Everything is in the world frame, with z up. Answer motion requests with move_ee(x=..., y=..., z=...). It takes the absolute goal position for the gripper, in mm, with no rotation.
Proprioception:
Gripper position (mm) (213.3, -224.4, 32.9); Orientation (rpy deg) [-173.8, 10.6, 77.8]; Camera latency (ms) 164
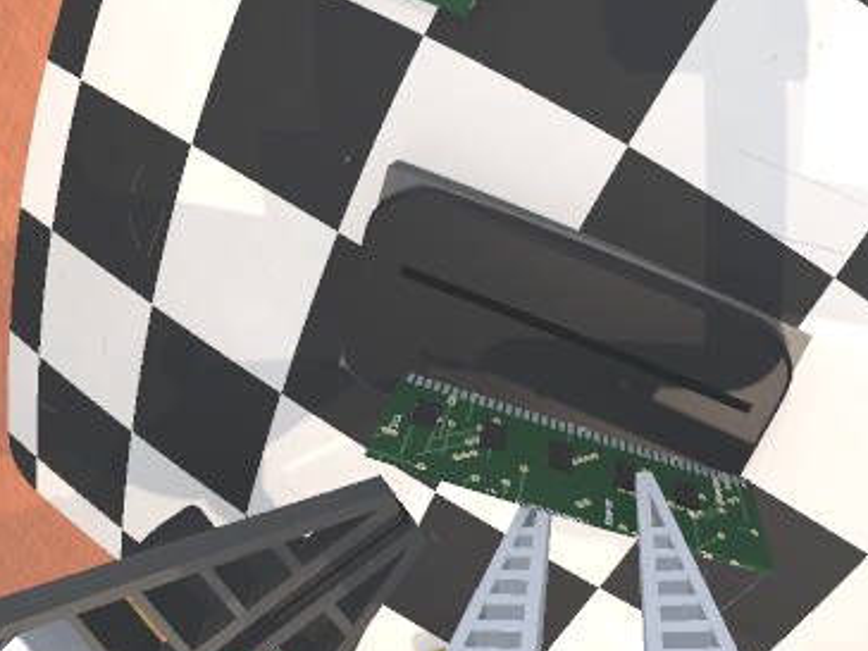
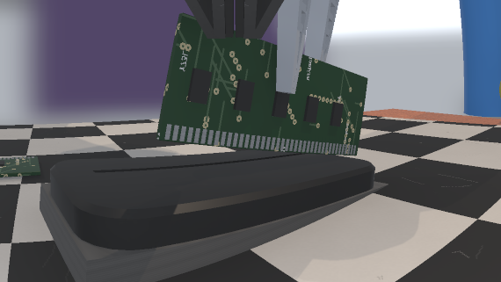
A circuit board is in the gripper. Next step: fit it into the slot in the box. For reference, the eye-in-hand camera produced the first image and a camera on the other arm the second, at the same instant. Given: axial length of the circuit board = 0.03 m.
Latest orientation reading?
[-173.8, 10.6, 77.8]
